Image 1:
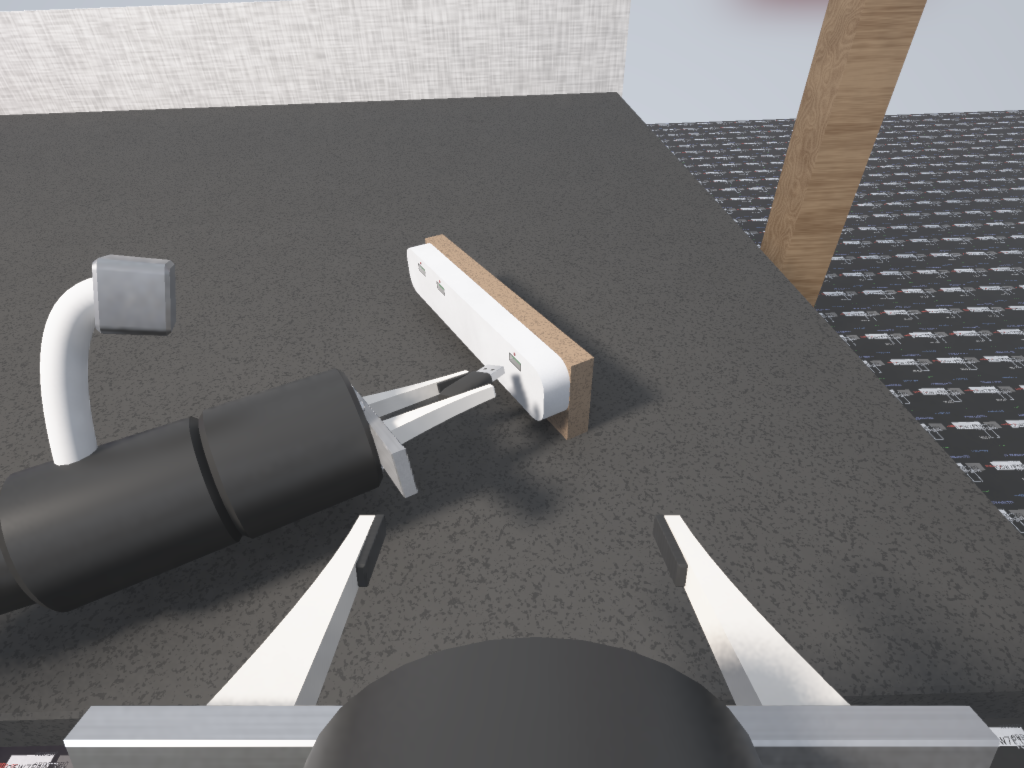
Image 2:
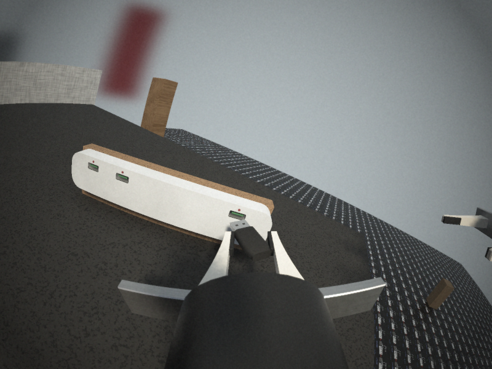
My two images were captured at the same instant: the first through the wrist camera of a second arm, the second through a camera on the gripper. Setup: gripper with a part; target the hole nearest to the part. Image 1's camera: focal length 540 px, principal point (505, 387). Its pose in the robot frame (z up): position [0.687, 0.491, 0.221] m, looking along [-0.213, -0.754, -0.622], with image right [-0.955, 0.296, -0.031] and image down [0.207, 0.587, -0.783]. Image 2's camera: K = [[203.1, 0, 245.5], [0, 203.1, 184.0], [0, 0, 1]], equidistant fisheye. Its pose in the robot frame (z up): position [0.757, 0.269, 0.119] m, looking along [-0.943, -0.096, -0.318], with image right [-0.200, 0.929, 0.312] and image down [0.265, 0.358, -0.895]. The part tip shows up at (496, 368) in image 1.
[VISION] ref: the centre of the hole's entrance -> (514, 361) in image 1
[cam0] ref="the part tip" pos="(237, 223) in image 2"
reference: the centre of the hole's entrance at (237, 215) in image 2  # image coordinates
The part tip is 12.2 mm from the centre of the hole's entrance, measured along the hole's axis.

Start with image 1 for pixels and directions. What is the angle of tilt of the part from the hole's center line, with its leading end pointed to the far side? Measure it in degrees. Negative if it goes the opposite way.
21
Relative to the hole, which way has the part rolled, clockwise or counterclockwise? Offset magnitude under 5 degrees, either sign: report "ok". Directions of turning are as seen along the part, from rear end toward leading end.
Counterclockwise
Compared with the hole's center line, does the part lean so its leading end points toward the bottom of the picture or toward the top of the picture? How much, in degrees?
Up, 10 degrees
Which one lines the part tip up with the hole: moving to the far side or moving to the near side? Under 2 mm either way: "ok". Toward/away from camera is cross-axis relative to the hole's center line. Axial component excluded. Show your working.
Image 1: leading end at (496, 368), hole at (514, 361)
Image 2: leading end at (237, 223), hole at (237, 215)
Let g be the gap along the axis, d the offset away from image 1's camera, and s the offset downward in image 1
s ≈ 0.1 mm
In image 1 it looks 10.9 mm out along the axis: 0.92 g + 0.4 d = 10.9
In image 2 it looks 0.7 mm across the axis (right is positive): -0.89 d + 0.45 s = 0.7
Solving: g = 12.2 mm, d = -0.7 mm
Answer: ok
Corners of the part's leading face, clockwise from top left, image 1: (487, 364), (503, 365), (505, 373), (489, 371)
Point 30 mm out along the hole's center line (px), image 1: (466, 379)
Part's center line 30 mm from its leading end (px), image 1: (459, 392)
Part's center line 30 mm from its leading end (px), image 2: (254, 246)
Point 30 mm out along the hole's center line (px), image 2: (235, 237)
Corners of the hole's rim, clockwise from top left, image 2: (230, 210), (245, 215), (243, 220), (228, 216)
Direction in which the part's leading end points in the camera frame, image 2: [-0.39, -0.33, 0.86]
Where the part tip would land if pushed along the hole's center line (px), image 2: (238, 215)
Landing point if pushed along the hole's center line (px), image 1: (515, 361)
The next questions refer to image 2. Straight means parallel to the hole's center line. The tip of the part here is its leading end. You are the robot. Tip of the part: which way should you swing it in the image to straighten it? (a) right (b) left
a
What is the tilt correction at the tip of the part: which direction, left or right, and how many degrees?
Right, 23°
